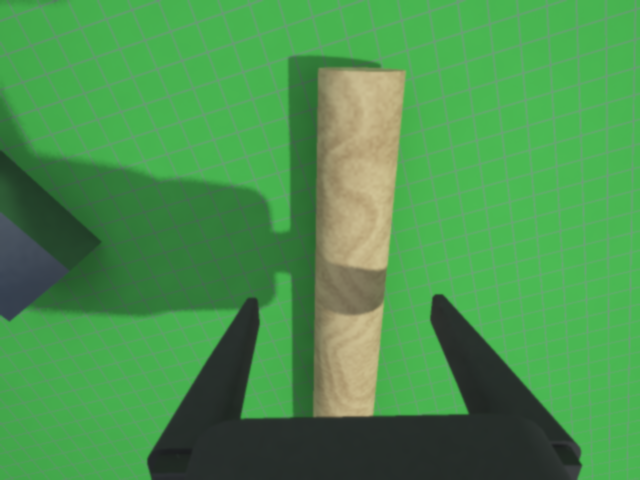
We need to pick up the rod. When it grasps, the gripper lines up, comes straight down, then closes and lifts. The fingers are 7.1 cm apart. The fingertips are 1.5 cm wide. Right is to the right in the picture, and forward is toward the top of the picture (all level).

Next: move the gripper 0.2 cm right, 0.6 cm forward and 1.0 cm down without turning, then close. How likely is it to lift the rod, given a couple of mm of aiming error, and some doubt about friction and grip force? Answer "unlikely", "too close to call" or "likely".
too close to call

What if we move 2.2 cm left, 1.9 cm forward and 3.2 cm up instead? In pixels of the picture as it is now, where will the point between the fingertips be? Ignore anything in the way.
(284, 316)

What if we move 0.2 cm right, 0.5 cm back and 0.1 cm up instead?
(349, 320)

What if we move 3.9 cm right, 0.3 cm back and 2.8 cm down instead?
(423, 282)

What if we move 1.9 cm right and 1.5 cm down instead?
(385, 290)

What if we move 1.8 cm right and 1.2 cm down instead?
(385, 294)

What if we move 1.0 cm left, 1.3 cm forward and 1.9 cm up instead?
(320, 310)

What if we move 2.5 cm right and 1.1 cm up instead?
(411, 324)
